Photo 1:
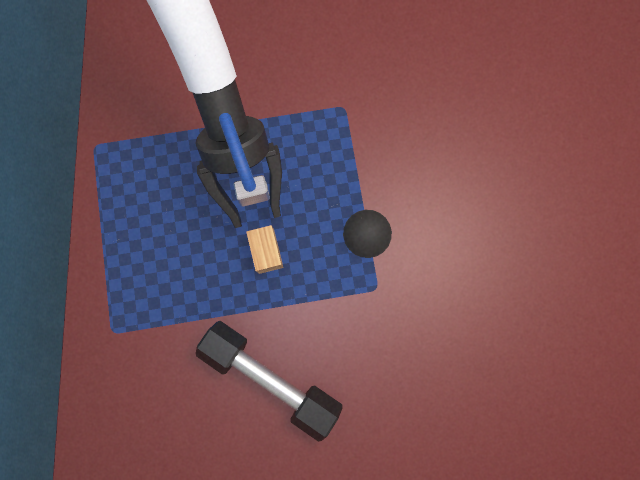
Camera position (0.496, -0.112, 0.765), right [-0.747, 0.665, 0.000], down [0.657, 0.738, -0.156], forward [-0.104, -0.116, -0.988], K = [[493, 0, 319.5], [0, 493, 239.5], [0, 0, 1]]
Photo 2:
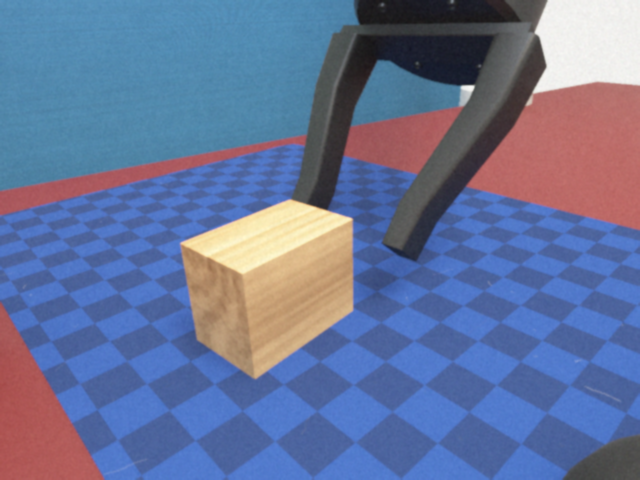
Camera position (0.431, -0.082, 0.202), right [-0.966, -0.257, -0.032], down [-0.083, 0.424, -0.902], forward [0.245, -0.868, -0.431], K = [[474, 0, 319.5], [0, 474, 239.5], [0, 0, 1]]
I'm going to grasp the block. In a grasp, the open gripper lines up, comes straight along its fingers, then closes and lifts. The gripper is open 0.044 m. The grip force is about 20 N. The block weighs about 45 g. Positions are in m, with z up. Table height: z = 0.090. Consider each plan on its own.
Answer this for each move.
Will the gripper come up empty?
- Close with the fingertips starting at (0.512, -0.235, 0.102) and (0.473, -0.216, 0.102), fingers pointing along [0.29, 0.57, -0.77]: No.
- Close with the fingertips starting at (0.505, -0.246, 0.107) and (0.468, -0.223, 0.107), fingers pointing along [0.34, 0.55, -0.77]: No.
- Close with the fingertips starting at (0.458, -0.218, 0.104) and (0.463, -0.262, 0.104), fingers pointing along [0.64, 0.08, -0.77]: Yes.
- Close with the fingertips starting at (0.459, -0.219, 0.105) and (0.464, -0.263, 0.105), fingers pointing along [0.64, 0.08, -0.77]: Yes.
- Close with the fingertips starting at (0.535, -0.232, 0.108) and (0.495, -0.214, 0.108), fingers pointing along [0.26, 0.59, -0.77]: Yes.
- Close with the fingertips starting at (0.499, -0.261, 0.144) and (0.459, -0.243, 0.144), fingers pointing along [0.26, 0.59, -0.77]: Yes.
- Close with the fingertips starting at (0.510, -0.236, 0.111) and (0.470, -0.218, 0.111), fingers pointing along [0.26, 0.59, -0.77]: No.
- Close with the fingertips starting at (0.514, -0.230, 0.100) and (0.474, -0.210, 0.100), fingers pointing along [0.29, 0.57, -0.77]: No.
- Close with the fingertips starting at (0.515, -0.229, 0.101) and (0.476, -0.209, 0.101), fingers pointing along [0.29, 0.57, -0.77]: No.
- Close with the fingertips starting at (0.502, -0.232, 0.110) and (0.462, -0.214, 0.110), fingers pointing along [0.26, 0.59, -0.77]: Yes.
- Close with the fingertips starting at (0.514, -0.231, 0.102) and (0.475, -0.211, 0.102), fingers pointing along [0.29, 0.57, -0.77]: No.
